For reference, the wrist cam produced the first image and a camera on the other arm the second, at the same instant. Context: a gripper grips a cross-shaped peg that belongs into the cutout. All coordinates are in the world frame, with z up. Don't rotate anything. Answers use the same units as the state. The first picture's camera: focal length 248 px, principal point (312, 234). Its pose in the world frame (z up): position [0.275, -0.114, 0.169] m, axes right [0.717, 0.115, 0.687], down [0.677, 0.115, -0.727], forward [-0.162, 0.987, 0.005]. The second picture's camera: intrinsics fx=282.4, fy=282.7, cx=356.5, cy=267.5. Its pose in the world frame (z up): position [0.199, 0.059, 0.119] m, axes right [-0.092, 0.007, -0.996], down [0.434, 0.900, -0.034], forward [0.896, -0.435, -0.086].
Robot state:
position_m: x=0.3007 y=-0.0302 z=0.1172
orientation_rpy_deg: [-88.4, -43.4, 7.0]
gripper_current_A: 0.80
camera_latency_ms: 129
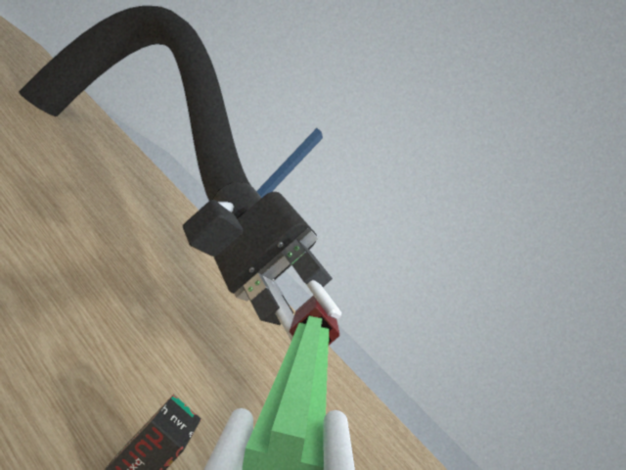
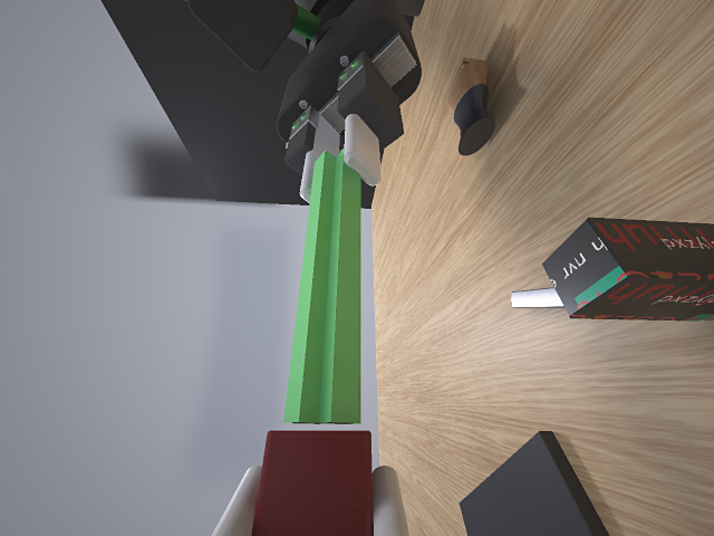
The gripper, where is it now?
x=0.3007 y=-0.0302 z=0.1172
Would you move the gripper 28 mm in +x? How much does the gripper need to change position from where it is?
x=0.0280 y=0.0000 z=0.0000
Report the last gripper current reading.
0.80 A
